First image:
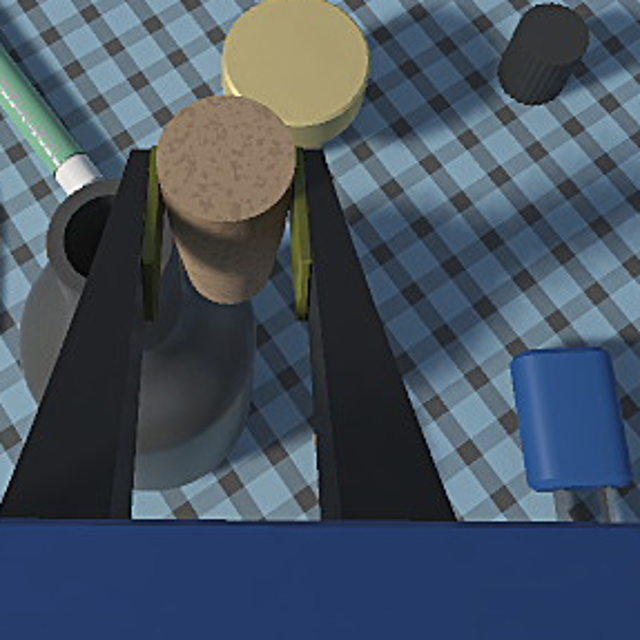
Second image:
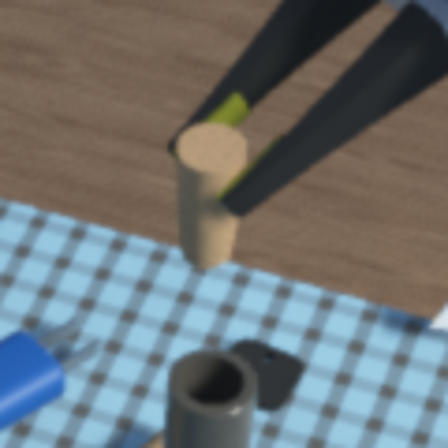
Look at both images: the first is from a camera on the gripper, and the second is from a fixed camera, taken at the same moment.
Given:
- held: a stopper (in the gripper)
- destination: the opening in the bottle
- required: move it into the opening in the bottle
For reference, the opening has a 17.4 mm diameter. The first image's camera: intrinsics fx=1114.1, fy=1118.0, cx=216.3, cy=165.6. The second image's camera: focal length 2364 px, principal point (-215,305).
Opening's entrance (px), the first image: (110,238)
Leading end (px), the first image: (229,262)
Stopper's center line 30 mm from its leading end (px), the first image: (226,186)
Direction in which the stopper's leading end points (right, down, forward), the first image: [0.02, 0.42, 0.91]
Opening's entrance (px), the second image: (212,380)
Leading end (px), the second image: (205,249)
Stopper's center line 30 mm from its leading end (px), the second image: (210,172)
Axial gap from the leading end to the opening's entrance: 0.0249 m
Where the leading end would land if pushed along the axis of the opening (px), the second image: (200,311)
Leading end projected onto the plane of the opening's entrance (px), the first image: (228,306)
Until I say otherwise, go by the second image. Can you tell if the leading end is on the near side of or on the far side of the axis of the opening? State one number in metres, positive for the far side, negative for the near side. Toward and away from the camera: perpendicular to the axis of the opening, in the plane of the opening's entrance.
0.0249
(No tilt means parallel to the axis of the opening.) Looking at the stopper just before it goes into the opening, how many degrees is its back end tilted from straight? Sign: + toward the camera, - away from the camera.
+1.8°
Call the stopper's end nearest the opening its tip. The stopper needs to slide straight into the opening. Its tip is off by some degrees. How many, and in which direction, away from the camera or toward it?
1.8 degrees, away from the camera.
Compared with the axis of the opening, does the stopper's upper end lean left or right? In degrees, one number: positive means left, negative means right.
0.8
